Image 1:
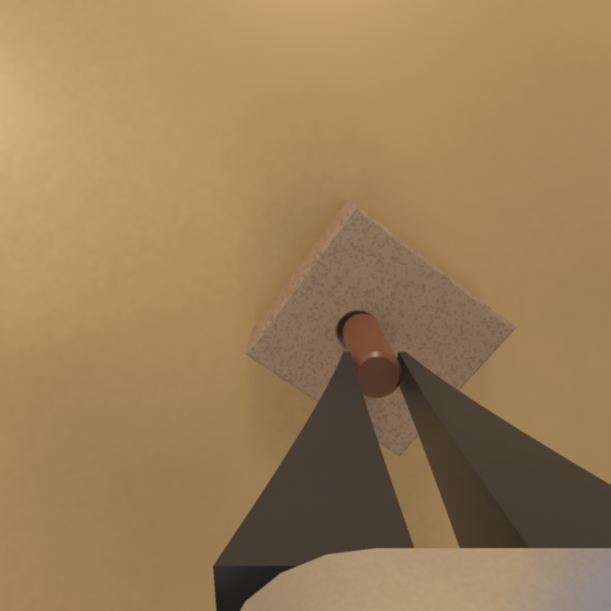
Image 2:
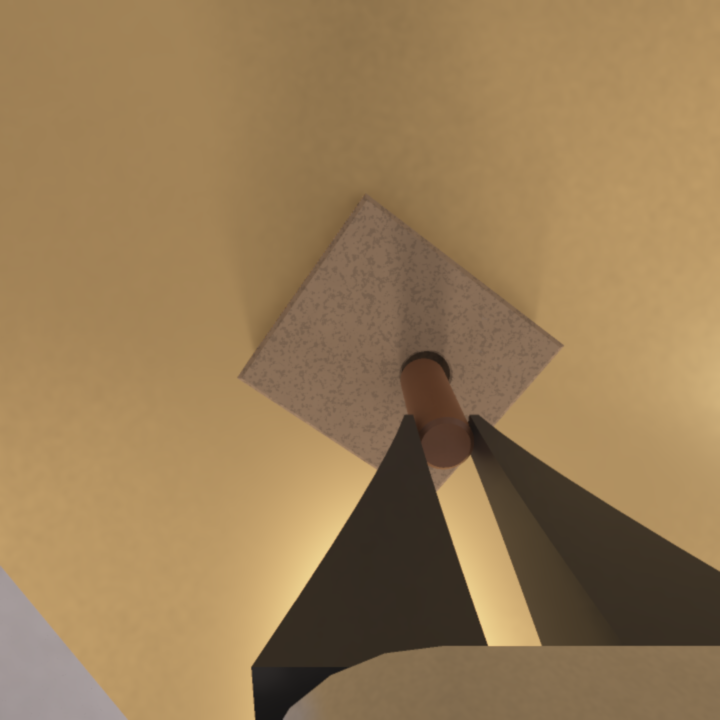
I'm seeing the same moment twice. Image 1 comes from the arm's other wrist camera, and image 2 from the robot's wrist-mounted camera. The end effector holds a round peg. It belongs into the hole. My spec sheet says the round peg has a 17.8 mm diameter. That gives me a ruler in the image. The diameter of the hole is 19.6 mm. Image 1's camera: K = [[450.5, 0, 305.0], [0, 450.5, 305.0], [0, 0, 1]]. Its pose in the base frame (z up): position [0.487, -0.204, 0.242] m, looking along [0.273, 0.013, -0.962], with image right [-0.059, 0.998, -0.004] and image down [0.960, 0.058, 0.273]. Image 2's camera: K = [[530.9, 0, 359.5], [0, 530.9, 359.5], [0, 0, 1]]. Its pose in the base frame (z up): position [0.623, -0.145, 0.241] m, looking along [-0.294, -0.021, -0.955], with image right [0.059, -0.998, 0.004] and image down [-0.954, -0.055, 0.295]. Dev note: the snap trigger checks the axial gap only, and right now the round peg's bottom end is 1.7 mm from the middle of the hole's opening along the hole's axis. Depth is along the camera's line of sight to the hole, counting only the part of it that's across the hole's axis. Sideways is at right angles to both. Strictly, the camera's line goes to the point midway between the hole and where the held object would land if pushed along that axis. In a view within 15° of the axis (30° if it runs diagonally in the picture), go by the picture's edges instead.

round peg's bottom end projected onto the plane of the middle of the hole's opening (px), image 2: [421, 377]
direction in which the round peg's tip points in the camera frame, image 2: [-0.02, -0.33, 0.94]
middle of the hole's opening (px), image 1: [357, 331]
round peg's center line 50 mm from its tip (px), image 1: [375, 370]
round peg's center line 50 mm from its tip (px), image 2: [442, 437]
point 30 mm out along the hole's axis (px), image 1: [365, 355]

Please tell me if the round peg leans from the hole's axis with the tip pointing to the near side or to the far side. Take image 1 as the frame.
far side

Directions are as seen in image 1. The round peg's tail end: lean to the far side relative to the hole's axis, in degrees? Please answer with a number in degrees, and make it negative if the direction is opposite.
-2
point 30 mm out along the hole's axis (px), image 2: [436, 402]
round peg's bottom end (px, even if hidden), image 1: [361, 331]

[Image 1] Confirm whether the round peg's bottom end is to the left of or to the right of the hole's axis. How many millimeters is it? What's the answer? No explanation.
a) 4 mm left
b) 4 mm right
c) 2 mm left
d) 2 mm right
d

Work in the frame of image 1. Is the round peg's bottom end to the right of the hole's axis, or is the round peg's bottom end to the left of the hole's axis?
right
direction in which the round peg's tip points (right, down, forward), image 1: [0.02, -0.24, 0.97]
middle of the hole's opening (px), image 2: [425, 375]
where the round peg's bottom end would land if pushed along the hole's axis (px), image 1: [361, 329]
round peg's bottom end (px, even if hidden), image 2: [422, 378]

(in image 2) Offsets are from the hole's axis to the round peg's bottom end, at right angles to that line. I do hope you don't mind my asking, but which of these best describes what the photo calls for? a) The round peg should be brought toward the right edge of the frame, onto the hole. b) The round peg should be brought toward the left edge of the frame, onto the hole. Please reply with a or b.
a
